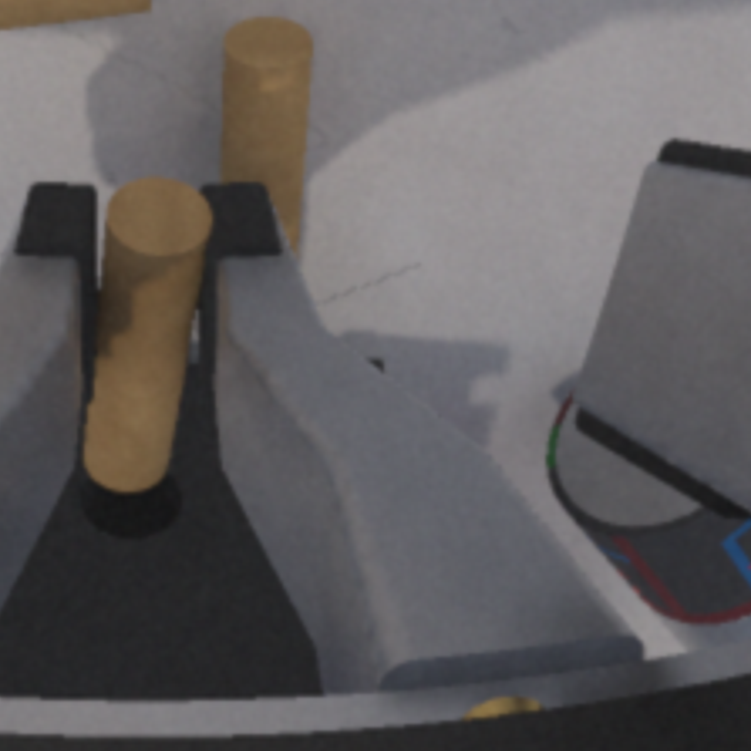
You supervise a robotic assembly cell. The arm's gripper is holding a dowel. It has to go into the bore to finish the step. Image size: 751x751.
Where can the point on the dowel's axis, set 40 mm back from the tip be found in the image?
[154, 246]
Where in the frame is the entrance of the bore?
[130, 496]
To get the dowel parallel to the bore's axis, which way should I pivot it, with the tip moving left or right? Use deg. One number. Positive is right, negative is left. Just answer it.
4
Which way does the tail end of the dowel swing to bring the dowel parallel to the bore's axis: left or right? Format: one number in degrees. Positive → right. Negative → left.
-4
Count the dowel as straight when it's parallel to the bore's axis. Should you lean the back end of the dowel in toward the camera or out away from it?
away
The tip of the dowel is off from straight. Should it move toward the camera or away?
toward
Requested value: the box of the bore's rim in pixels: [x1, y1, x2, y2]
[80, 458, 181, 535]
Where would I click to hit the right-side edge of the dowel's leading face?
[168, 457]
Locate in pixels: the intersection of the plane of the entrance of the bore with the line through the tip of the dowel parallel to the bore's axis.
[127, 499]
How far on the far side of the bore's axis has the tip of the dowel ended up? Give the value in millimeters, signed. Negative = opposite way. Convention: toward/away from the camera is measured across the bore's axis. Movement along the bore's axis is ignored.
-1
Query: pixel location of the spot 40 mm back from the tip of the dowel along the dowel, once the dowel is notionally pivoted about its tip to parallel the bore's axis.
[122, 213]
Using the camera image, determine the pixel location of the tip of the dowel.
[126, 456]
